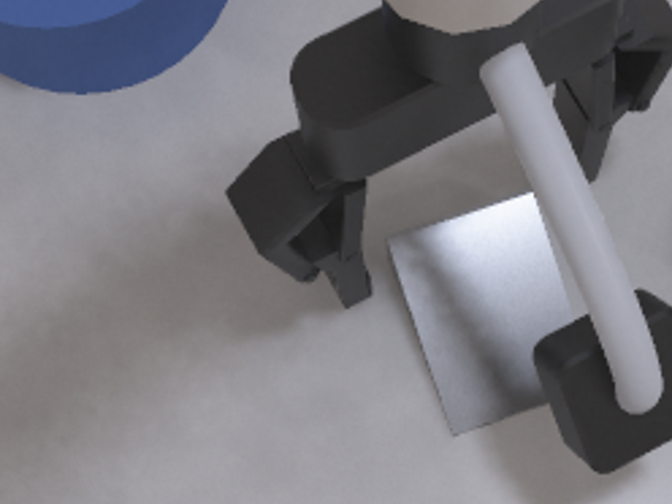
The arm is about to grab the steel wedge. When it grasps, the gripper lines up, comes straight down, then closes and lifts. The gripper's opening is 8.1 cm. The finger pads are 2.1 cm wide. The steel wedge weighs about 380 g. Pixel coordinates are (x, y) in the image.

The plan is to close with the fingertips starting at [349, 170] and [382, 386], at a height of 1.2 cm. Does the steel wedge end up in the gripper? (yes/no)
no
